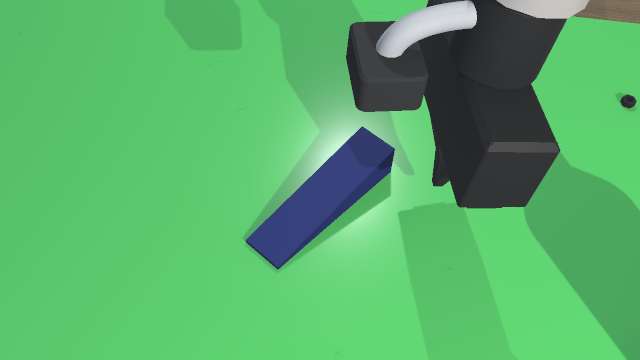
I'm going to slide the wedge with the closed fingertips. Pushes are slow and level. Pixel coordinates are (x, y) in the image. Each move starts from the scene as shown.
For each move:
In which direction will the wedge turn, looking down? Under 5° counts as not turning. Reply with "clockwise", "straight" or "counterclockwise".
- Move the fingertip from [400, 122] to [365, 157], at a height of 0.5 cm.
straight
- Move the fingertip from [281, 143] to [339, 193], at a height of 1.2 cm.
counterclockwise
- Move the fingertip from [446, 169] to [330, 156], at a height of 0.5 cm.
counterclockwise
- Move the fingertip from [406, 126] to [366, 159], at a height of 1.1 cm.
straight
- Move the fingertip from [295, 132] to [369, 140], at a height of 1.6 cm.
clockwise
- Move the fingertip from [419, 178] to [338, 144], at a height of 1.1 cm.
counterclockwise
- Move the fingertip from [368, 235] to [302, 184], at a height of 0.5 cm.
clockwise
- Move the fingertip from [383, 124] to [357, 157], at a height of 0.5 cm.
straight
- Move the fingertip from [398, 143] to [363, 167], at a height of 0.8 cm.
straight
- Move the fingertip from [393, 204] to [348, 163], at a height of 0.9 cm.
counterclockwise
